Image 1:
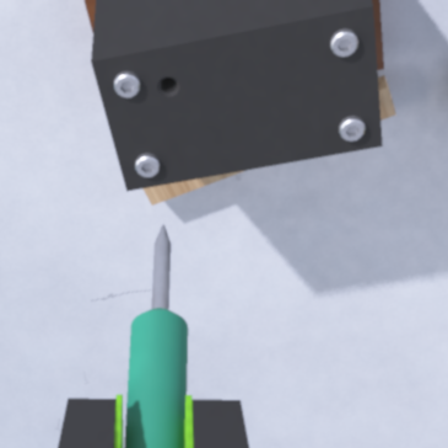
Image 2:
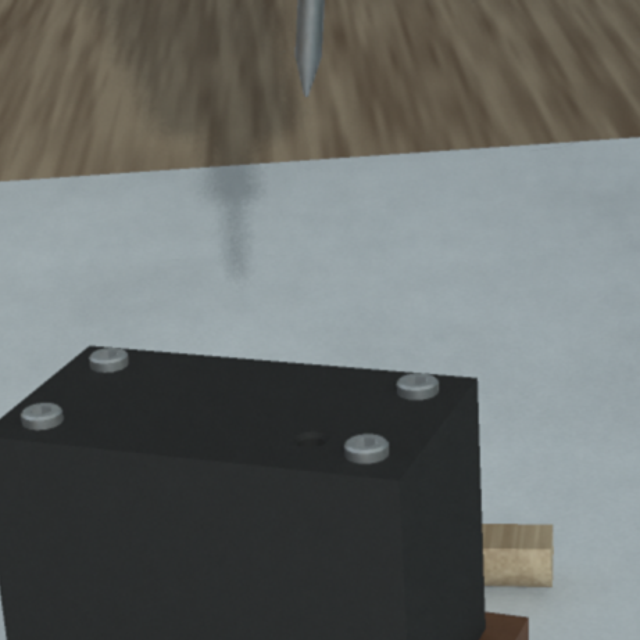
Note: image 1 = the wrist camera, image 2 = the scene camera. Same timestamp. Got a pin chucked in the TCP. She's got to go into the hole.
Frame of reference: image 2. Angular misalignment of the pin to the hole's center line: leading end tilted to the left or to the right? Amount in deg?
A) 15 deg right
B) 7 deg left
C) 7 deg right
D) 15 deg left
B

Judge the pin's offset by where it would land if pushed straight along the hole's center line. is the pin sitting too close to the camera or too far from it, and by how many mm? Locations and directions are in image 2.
too far from the camera, 1.2 mm

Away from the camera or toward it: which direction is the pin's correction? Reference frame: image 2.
Toward the camera.

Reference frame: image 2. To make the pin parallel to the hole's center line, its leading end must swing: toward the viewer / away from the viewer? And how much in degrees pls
7 deg away

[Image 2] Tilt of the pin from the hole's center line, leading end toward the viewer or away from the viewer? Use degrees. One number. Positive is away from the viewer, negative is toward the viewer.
-7
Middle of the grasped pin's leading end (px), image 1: (163, 225)
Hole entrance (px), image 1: (168, 86)
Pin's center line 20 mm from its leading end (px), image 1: (159, 322)
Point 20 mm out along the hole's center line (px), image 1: (168, 149)
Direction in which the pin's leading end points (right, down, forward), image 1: [0.03, -0.86, 0.51]
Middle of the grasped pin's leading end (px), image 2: (306, 96)
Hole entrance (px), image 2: (311, 439)
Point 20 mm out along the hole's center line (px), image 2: (299, 268)
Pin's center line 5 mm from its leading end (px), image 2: (308, 47)
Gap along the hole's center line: 38.4 mm
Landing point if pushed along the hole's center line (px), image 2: (327, 434)
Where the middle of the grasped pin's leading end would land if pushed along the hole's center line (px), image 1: (163, 96)

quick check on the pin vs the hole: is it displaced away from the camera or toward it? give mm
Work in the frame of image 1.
away from the camera, 2.0 mm

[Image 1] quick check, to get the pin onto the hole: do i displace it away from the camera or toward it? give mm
toward the camera, 2.0 mm
